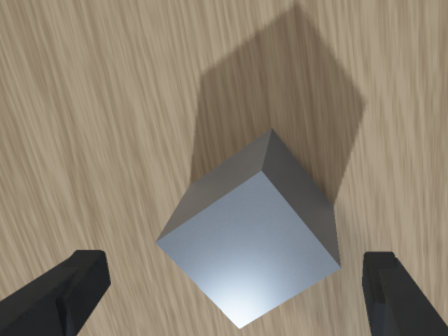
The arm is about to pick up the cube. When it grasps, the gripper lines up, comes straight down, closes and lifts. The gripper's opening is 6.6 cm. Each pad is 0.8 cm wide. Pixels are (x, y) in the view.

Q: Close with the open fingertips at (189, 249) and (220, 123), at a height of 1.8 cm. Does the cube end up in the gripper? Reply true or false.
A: false
